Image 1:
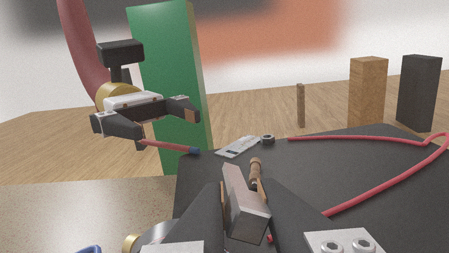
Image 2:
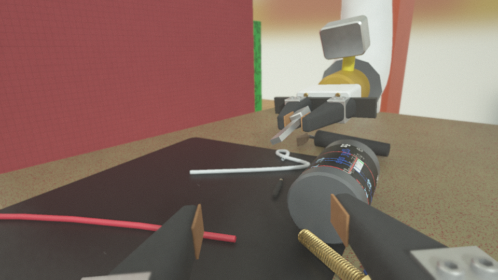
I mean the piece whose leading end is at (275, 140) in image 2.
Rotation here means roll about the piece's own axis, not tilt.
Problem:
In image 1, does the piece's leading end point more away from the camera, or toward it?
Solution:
Away
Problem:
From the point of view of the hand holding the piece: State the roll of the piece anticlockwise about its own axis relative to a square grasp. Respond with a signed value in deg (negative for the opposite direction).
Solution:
-23.3
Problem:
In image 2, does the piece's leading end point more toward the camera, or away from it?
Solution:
Toward
